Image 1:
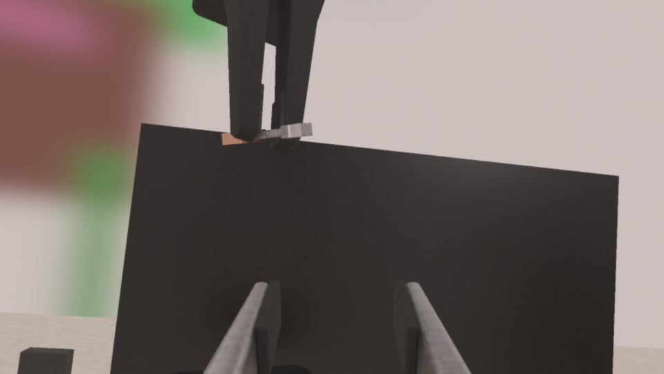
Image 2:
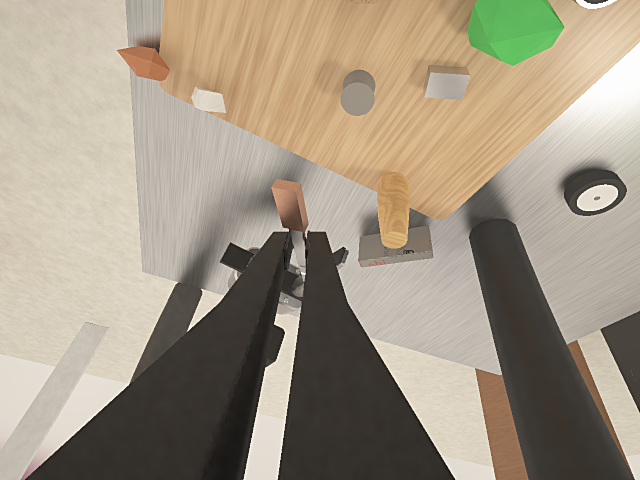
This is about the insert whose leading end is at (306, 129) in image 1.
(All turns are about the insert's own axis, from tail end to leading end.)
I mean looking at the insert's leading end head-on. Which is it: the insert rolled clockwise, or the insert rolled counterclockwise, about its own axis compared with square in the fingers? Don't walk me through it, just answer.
counterclockwise
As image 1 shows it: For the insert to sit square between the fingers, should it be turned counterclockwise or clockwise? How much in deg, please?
20.3° clockwise
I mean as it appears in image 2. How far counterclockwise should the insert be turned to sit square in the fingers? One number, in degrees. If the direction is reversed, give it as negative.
20.3
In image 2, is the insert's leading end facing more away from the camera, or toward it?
away
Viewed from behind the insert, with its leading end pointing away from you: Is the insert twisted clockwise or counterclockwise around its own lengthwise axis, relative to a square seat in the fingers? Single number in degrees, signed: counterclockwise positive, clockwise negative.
-20.3
